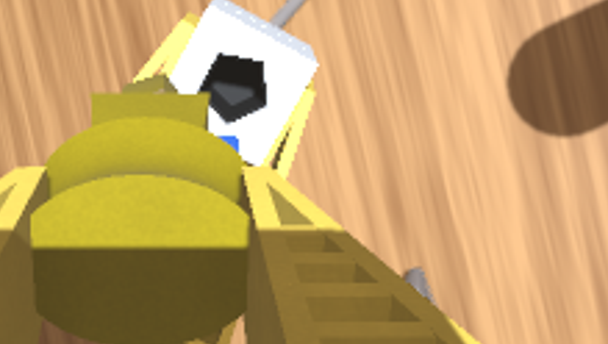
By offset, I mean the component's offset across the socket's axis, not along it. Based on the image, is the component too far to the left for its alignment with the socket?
Yes

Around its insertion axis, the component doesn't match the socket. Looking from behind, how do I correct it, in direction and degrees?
Clockwise by 28°

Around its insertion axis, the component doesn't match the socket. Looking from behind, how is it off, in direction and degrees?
Counter-clockwise by 28°

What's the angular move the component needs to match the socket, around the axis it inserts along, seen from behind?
28 degrees clockwise

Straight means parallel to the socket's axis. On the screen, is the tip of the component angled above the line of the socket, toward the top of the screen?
Yes

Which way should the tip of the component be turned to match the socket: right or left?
Right

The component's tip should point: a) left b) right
b
